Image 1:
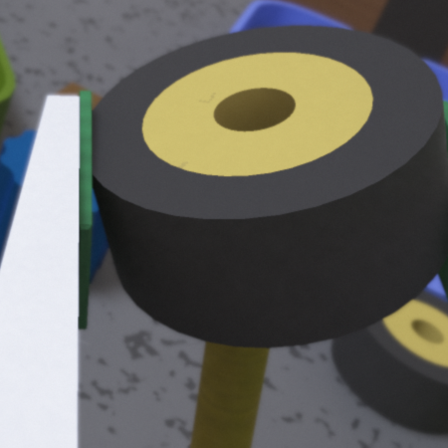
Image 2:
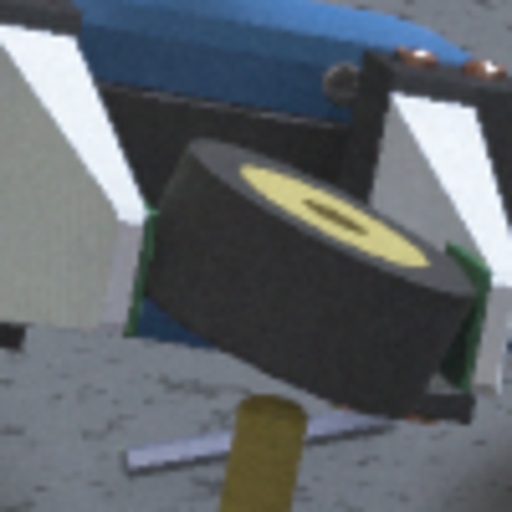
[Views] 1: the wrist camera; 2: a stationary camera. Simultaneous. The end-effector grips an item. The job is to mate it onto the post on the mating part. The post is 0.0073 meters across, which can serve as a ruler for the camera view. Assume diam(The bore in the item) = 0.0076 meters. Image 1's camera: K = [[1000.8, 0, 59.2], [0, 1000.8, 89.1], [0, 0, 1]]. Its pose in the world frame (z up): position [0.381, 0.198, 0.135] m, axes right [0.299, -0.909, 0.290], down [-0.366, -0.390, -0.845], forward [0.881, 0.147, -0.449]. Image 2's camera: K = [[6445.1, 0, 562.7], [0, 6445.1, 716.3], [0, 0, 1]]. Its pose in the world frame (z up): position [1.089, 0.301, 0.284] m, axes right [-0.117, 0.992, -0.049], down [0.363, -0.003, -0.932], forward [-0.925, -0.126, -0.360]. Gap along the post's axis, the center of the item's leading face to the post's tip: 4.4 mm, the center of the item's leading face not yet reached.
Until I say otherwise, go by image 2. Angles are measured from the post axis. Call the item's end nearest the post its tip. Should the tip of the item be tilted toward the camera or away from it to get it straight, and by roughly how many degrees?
Away from the camera, 2°
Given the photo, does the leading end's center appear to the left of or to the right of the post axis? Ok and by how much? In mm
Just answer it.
left, 2 mm
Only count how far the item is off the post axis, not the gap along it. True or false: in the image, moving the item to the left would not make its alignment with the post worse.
False
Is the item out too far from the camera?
Yes
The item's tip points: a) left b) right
a
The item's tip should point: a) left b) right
b
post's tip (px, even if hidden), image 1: [256, 232]
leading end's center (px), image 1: [276, 234]
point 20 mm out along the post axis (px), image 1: [283, 68]
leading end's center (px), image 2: [269, 344]
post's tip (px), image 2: [275, 401]
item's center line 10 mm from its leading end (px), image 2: [313, 258]
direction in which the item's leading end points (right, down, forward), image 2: [-0.46, 0.86, 0.21]
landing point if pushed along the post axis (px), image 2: [261, 385]
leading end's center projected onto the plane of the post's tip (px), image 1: [270, 268]
